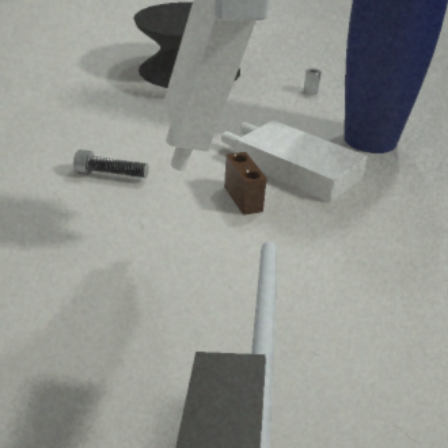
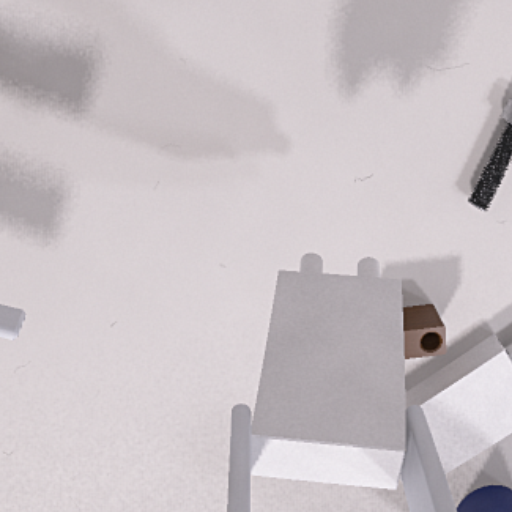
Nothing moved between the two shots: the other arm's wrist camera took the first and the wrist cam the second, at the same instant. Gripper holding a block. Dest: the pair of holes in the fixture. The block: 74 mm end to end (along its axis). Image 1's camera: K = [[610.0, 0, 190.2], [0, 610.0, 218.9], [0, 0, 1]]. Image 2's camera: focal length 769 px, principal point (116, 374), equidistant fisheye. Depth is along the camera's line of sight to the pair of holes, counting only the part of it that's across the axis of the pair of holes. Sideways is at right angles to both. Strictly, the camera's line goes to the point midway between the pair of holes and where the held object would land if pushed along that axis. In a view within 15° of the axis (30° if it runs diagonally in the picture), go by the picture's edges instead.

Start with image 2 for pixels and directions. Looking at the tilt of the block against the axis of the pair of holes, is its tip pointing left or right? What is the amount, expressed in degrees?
Right, 12°

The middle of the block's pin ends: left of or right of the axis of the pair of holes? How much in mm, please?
Left, 10.8 mm

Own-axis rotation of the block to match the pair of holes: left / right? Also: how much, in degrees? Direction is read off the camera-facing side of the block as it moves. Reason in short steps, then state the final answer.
Across its tip, its midline runs from (300, 260) to (379, 266)
Matched to the pair of holes, that would run from (301, 265) to (379, 261)
So it's rolled about 8° right
So: Left, 8°

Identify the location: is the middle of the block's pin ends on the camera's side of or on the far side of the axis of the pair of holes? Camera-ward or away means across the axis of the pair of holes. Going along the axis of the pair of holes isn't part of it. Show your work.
Image 2: tip at (340, 263), pair of holes at (407, 345)
Image 1: tip at (175, 154), pair of holes at (245, 166)
Let g be the gap along the axis, d the offset away from image 2's camera, and s the offset to the right in image 2
s ≈ -10.8 mm
In image 2 it looks -28.4 mm out along the axis: 0.49 g + 0.87 d + 0.04 s = -28.4
In image 1 it looks 2.6 mm out along the axis: 0.87 g + 0.31 d + 0.38 s = 2.6
Solving: g = 24.0 mm, d = -45.6 mm
So: Camera's side

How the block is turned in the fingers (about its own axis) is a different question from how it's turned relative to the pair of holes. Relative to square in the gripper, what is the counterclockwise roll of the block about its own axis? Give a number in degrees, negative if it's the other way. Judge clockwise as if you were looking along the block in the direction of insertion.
+1

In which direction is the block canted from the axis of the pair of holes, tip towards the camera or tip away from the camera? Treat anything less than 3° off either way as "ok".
Towards

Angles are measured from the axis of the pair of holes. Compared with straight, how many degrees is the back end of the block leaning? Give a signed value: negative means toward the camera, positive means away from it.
+10°

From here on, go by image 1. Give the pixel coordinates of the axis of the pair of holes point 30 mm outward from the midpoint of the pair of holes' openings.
(250, 107)

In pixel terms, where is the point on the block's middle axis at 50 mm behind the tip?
(212, 41)

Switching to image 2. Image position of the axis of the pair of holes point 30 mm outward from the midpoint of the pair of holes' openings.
(425, 390)

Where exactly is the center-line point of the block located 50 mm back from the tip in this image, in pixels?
(332, 385)

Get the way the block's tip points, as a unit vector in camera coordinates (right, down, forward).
[0.25, -0.68, 0.69]

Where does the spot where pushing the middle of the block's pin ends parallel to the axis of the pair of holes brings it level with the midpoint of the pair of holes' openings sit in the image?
(331, 235)

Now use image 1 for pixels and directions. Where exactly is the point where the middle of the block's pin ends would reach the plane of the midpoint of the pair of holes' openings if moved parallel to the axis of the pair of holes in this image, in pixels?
(175, 204)

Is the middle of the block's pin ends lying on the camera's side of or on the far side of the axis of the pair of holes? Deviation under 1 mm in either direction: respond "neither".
Camera's side

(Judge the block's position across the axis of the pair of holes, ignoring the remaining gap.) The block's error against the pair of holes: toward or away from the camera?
Toward
